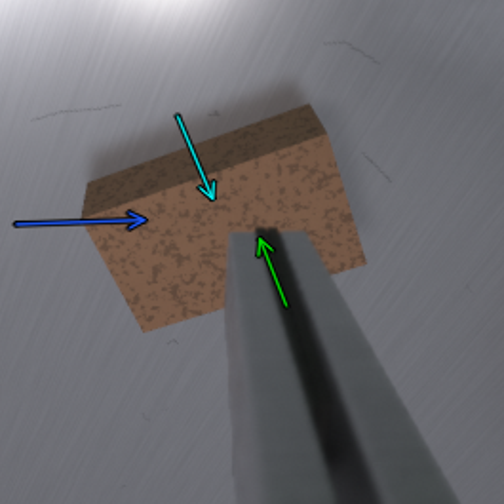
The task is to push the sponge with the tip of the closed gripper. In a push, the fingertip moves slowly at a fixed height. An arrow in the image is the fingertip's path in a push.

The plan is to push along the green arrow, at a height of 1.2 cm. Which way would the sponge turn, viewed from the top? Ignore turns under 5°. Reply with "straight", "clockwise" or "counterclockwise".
counterclockwise

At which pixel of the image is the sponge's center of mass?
(223, 222)

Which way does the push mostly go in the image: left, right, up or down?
up

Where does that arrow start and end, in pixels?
From (286, 306) to (260, 239)
